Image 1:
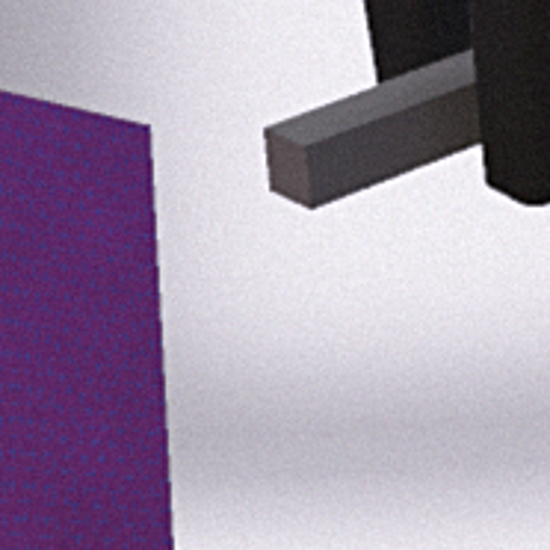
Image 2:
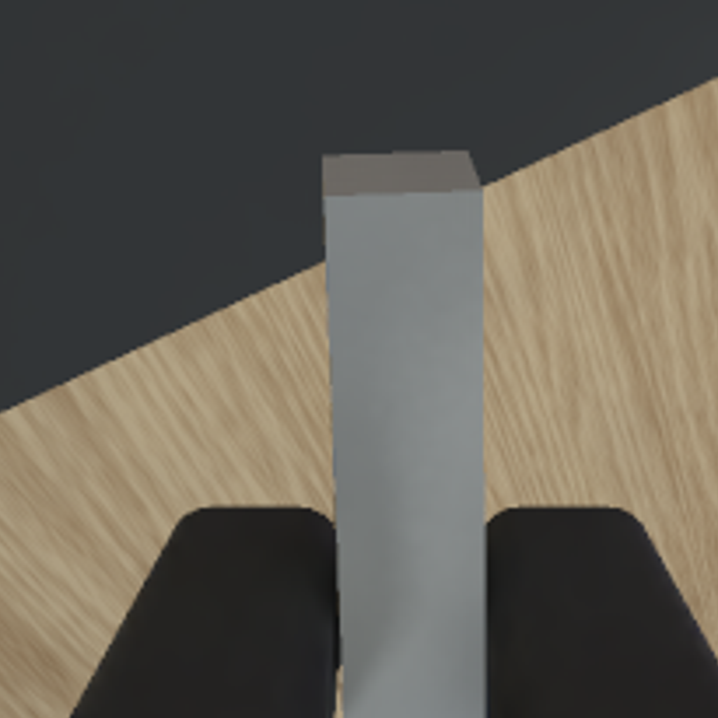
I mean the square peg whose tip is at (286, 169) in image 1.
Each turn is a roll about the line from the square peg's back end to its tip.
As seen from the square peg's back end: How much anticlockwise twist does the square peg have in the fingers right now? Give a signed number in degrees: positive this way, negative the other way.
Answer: -4

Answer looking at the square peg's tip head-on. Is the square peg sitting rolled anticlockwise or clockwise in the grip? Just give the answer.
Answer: Anticlockwise

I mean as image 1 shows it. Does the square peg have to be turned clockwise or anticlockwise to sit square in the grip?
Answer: Clockwise
